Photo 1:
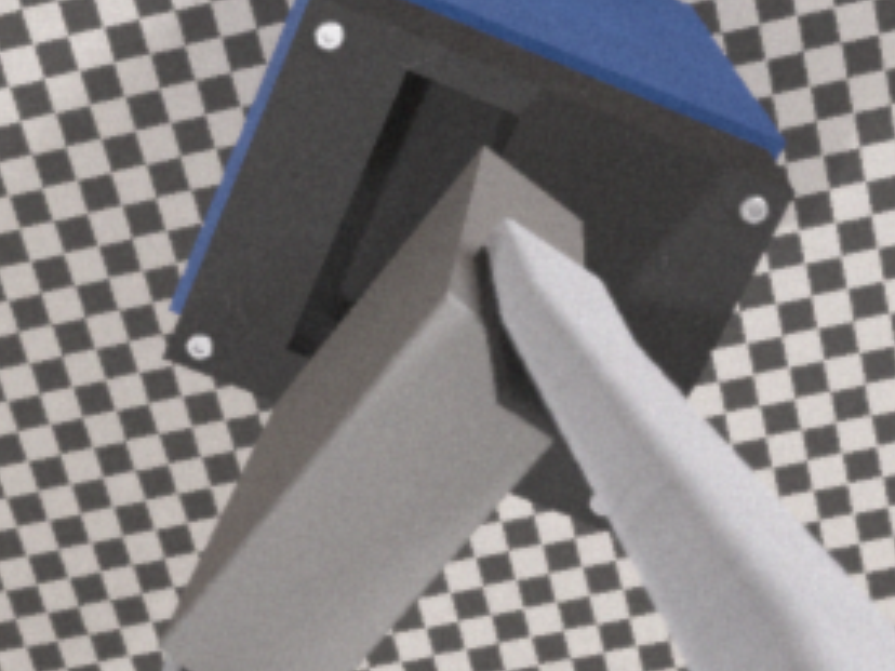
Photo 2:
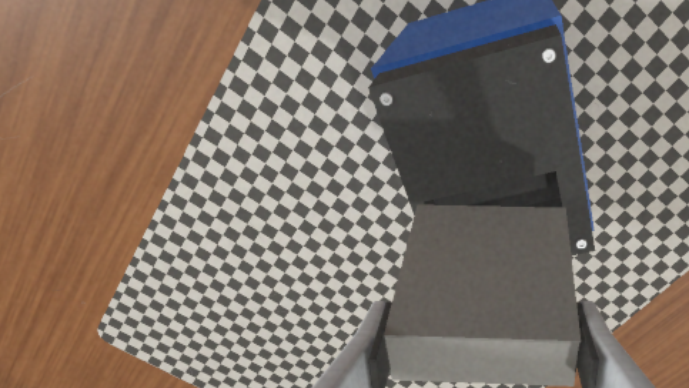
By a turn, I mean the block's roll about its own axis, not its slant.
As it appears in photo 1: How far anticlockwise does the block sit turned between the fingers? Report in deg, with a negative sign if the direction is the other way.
0.3
